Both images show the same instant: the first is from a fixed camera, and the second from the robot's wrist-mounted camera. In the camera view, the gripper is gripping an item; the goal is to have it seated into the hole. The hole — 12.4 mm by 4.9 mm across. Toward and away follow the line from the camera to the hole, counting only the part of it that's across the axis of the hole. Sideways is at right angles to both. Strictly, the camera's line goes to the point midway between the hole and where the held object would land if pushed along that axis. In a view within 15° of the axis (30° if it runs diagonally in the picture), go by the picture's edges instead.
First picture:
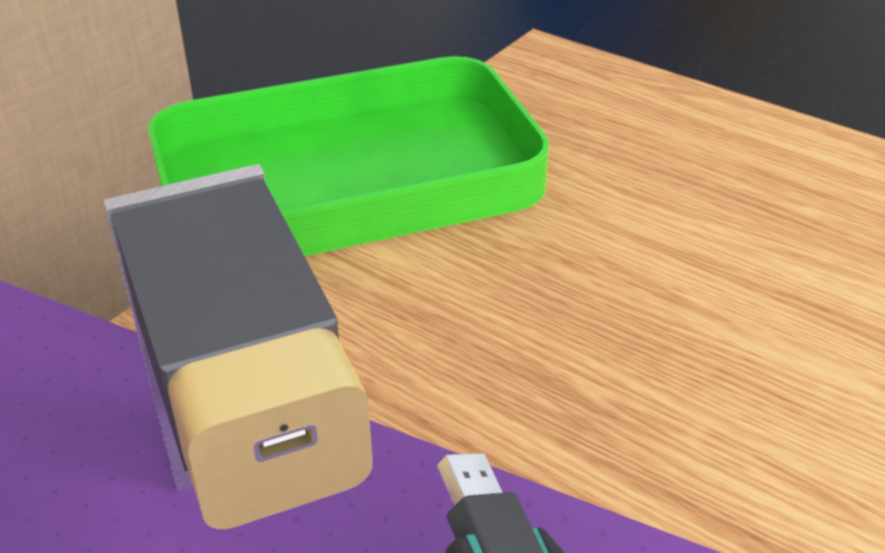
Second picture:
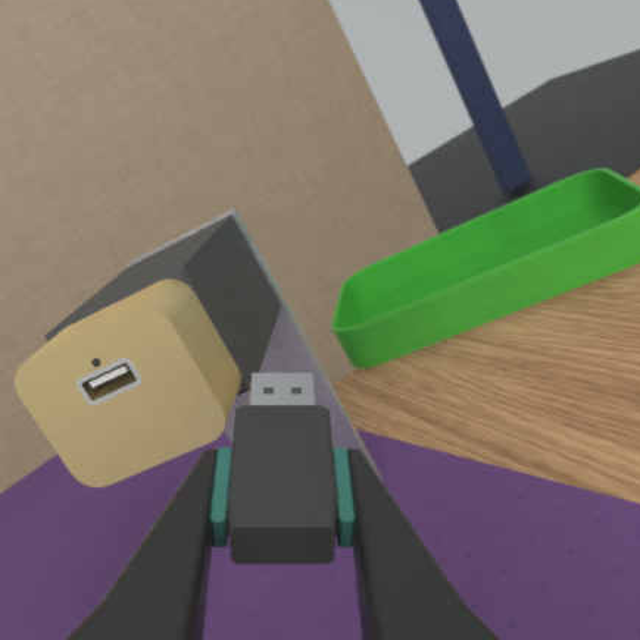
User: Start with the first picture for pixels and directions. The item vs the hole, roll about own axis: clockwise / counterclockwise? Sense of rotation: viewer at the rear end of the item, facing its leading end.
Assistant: Clockwise

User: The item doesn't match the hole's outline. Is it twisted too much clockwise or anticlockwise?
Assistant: clockwise

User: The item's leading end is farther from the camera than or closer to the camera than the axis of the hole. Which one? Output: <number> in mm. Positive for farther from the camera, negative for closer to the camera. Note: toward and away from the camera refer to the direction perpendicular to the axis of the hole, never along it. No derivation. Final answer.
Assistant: 21.6

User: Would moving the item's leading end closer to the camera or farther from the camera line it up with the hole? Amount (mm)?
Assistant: Closer, 21.6 mm

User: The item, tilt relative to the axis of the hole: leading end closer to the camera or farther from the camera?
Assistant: Closer
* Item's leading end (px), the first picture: x=460, y=458
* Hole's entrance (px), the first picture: x=286, y=443
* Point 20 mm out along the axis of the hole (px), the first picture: x=313, y=508
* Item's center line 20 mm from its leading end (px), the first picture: x=494, y=533
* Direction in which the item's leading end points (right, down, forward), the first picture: [-0.37, -0.76, 0.54]
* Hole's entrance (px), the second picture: x=109, y=381
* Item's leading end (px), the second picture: x=282, y=381
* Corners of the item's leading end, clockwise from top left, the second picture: x=251, y=372, x=313, y=372, x=312, y=390, x=252, y=390
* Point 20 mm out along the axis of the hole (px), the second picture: x=71, y=427
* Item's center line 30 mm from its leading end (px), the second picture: x=282, y=501
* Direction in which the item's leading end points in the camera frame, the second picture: [0.00, -0.51, 0.86]
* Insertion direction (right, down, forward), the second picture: [0.11, -0.30, 0.95]
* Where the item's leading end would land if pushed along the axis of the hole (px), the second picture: x=287, y=359
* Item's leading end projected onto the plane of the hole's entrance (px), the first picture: x=443, y=429
